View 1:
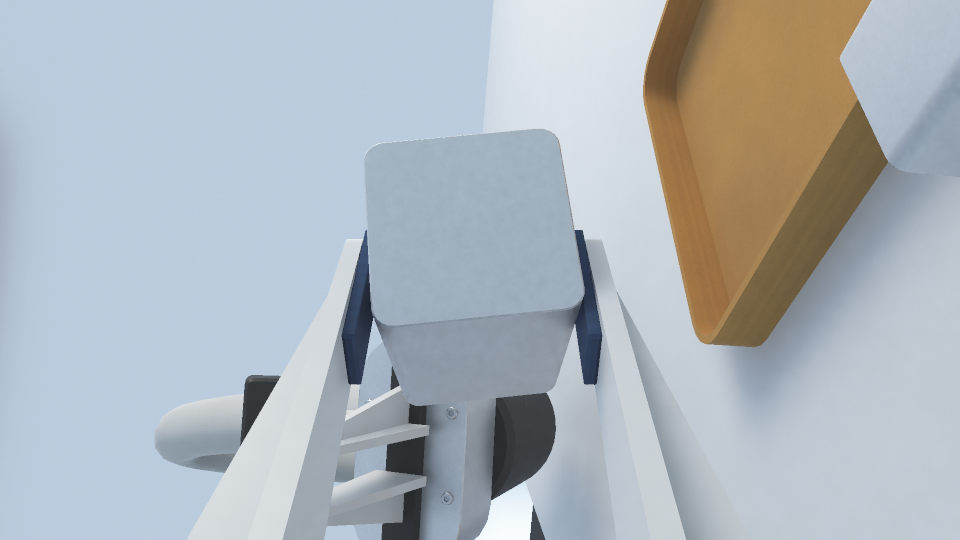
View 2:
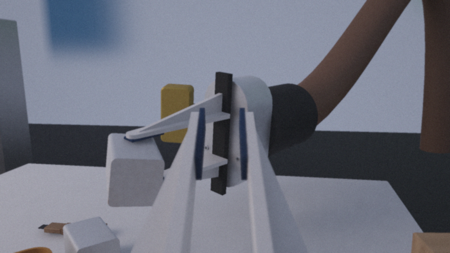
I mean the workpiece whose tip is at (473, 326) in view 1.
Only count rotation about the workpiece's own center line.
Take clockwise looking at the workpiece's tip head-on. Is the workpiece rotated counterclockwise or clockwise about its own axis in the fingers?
clockwise
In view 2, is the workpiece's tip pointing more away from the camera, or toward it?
toward
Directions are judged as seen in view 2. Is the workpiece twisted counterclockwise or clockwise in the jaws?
clockwise
